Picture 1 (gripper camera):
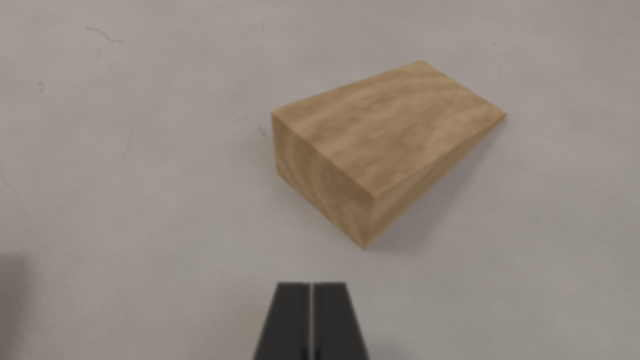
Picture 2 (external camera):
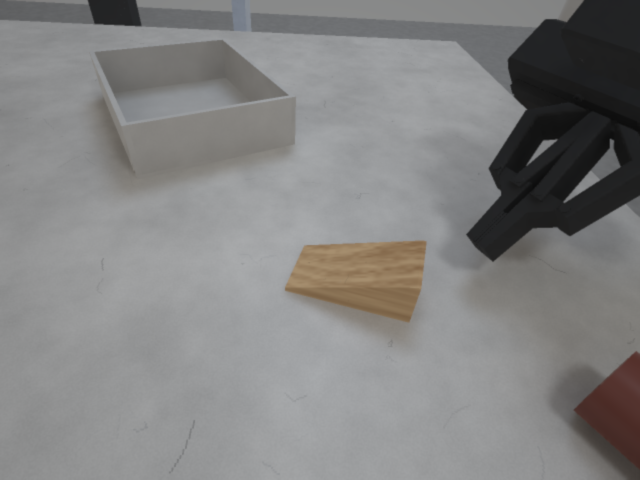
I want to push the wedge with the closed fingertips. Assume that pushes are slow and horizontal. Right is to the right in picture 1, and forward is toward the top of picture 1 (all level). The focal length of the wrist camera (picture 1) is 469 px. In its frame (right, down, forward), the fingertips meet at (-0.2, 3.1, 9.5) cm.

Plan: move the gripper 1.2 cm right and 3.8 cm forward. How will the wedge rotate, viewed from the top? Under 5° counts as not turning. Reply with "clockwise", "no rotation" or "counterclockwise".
no rotation

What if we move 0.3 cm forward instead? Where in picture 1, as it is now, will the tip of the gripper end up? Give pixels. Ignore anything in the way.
(311, 319)

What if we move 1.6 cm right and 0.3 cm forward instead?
(389, 320)

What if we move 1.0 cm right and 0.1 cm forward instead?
(361, 331)
